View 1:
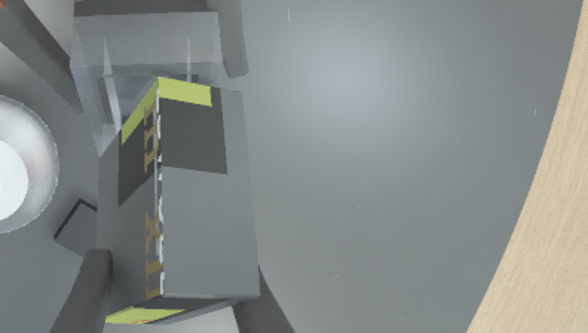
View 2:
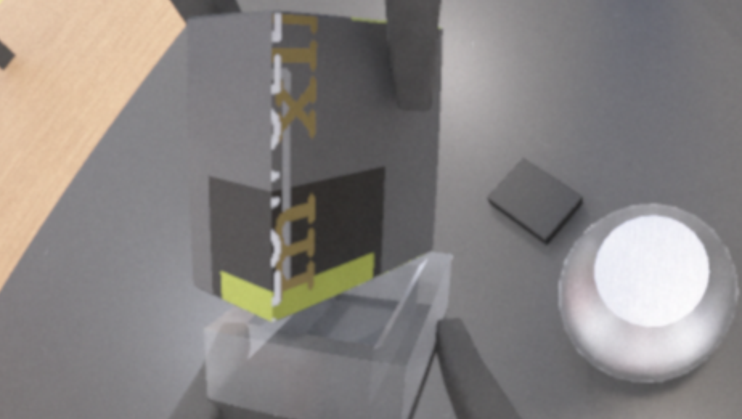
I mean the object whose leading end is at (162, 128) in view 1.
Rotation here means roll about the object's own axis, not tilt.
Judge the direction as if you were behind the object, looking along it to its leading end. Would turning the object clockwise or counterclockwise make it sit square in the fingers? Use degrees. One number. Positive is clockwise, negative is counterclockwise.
-23.2
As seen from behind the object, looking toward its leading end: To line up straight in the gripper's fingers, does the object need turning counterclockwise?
yes
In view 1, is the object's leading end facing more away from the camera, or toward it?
away
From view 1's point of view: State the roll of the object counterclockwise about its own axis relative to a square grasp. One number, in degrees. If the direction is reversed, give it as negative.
-23.2
